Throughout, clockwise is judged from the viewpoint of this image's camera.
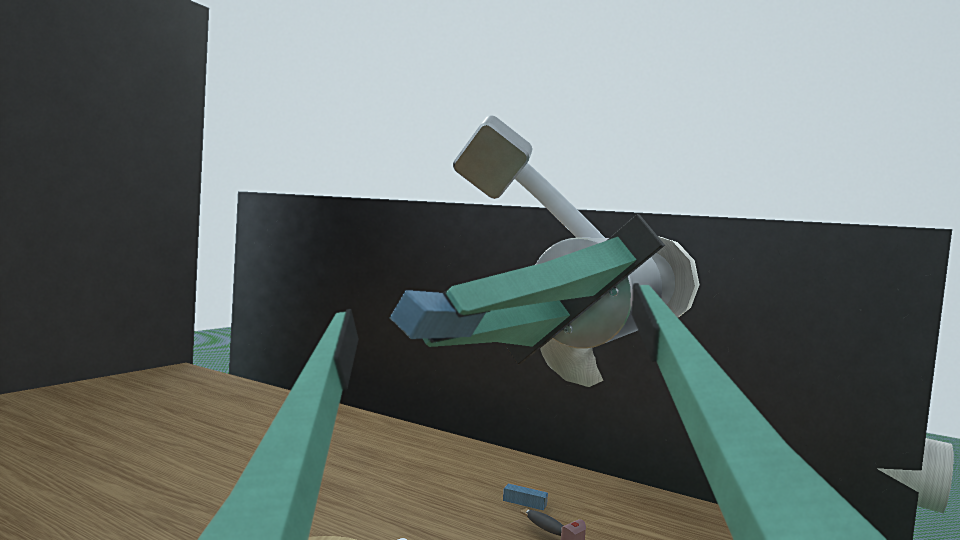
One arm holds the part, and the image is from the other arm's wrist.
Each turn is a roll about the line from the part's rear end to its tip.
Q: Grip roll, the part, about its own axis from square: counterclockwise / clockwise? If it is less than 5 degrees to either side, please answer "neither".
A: counterclockwise
